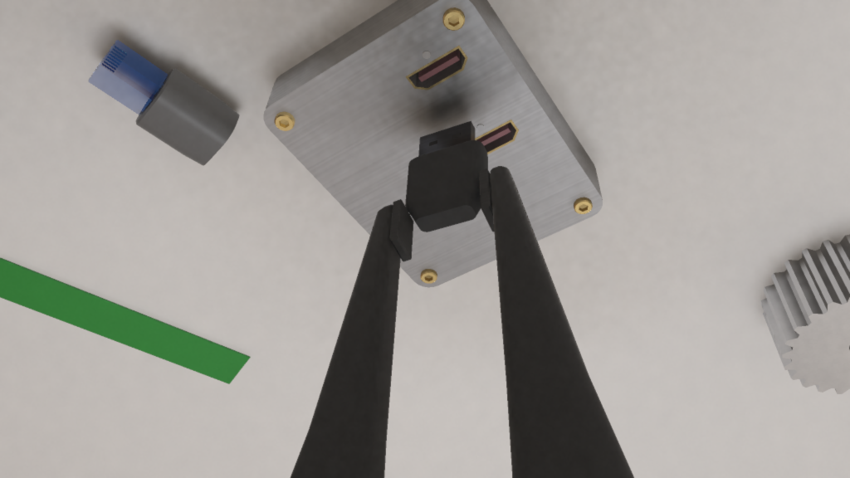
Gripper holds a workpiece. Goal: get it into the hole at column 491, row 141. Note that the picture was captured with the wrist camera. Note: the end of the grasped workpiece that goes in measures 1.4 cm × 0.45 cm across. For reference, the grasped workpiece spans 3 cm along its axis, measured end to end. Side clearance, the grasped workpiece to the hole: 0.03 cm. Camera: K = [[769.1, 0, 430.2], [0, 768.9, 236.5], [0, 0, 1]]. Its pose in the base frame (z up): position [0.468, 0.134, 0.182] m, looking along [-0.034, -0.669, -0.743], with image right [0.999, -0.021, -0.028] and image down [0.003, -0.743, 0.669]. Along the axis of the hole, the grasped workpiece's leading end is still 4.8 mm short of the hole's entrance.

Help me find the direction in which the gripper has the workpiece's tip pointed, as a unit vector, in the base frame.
[0.01, 0.09, -1.00]
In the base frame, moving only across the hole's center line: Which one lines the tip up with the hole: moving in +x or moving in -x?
+x
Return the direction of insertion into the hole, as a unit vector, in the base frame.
[0.00, 0.00, -1.00]
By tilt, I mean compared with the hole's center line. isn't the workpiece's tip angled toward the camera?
yes
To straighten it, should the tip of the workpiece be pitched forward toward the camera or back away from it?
The tip should be pitched back away from the camera.
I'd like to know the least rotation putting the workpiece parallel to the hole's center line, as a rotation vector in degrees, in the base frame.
[-5, 1, 0]
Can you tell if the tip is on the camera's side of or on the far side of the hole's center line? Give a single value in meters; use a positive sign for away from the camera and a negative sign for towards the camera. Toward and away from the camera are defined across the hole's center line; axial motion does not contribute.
-0.0057
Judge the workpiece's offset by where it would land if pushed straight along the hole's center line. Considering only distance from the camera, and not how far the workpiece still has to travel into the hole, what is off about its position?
It is too close to the camera
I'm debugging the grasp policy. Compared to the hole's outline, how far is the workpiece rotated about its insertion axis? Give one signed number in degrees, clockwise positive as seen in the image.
10°
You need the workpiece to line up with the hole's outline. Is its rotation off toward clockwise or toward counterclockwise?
It's off toward clockwise.
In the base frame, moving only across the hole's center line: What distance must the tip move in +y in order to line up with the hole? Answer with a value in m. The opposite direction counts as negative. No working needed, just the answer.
-0.0053
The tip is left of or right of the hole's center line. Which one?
Left
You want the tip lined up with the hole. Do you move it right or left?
Right
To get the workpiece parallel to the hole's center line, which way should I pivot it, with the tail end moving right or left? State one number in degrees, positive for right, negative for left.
1
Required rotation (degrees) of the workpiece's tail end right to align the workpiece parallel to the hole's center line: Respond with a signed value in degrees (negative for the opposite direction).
1
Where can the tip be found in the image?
[448, 134]
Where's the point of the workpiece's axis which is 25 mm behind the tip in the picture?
[446, 204]
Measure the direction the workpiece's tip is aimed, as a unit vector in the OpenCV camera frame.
[0.04, -0.73, 0.68]
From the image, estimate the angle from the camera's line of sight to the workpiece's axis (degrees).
40 degrees
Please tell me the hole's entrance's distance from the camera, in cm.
20.4 cm
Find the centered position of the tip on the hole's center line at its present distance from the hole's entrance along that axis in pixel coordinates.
[491, 152]
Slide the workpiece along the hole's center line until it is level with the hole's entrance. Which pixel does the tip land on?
[448, 124]
